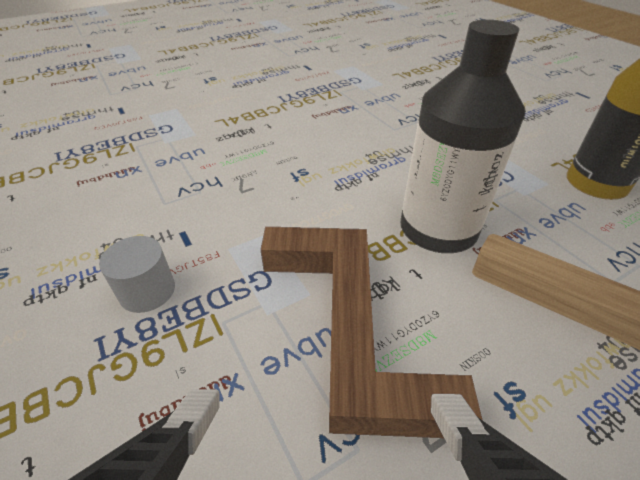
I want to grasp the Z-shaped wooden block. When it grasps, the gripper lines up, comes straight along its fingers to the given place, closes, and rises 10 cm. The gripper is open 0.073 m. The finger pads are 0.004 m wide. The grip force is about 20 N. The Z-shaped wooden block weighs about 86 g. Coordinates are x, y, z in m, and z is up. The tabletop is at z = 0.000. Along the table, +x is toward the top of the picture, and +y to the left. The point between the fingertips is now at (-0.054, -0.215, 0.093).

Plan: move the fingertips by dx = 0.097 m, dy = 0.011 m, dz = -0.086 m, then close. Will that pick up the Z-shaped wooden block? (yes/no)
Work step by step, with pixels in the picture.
Open fingertips: (251, 313) and (360, 315)
Their height above the table: 0.006 m
Way in: a finger hits the Z-shaped wooden block at (373, 334).
Answer: no

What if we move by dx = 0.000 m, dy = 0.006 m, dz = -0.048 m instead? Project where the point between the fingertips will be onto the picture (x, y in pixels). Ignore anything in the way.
(311, 450)

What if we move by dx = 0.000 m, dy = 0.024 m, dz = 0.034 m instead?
(242, 350)
